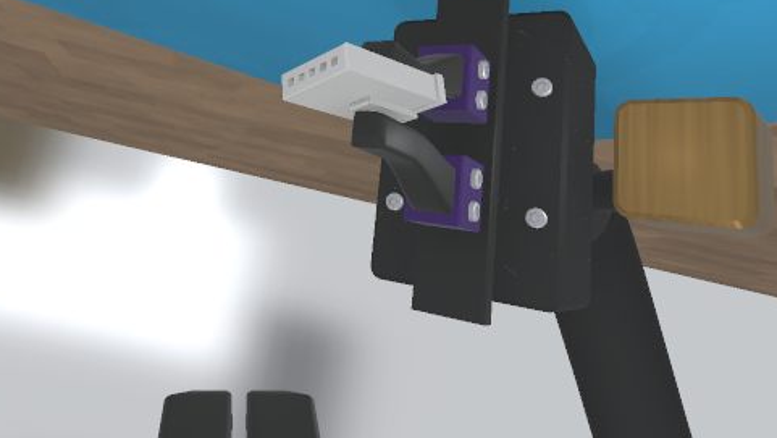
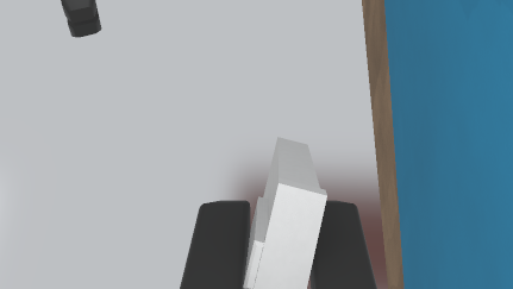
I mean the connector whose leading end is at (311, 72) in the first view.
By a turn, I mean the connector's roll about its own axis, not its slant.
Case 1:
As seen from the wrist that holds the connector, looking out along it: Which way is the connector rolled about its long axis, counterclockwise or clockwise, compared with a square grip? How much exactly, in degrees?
14° clockwise
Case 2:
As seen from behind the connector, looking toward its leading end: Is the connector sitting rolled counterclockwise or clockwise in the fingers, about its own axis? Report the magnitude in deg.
14° clockwise
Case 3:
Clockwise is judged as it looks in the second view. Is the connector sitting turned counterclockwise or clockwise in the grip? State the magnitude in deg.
14° clockwise
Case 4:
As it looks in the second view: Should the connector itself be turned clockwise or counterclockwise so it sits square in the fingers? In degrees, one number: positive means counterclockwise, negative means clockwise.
+14
